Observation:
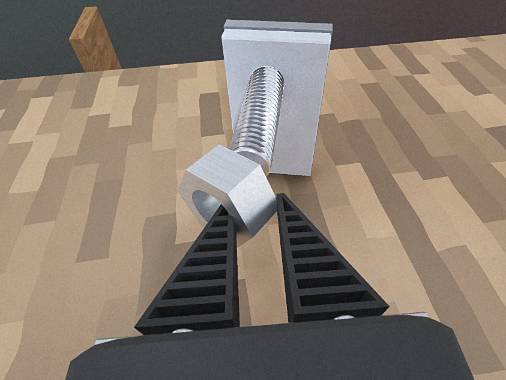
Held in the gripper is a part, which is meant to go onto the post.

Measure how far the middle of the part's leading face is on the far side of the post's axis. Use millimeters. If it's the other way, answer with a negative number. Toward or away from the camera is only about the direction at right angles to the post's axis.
-3
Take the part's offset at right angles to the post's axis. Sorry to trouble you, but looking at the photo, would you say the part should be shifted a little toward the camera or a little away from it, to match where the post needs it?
away
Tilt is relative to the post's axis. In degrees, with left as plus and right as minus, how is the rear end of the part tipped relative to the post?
+29°
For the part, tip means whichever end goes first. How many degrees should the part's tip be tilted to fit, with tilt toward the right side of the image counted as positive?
-29°
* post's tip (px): (247, 167)
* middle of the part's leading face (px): (242, 185)
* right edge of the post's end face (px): (268, 172)
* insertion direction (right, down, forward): [0.12, -0.79, 0.61]
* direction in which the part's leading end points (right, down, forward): [0.59, -0.62, 0.52]
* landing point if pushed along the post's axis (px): (247, 162)
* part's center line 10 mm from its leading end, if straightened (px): (237, 205)
